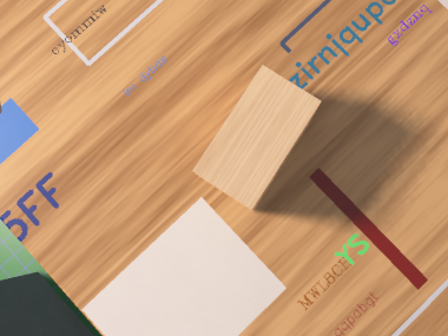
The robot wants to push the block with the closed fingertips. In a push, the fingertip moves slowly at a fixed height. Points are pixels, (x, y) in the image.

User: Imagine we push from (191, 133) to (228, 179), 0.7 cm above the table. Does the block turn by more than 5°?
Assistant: Yes.
